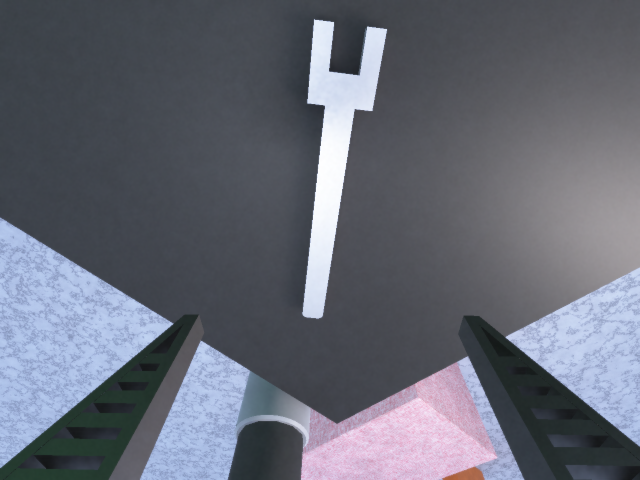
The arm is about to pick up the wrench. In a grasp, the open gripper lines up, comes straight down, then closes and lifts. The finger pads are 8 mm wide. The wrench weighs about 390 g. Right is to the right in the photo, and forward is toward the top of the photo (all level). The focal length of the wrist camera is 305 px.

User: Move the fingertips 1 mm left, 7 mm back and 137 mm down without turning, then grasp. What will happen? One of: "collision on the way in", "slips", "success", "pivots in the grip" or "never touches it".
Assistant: success

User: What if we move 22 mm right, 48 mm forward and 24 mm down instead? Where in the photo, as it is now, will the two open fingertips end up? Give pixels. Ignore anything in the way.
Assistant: (270, 156) and (540, 153)

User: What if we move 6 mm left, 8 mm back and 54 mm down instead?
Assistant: (232, 254) and (402, 253)

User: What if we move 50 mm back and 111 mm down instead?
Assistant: (270, 260) and (386, 260)

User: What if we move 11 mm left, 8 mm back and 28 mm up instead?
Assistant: (126, 422) and (449, 427)

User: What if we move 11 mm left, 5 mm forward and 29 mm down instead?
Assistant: (197, 261) and (407, 260)

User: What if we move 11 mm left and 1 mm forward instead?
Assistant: (168, 320) and (427, 321)

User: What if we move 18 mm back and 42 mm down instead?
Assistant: (240, 285) and (418, 285)

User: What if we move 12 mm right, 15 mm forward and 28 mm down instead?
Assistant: (252, 242) and (474, 241)
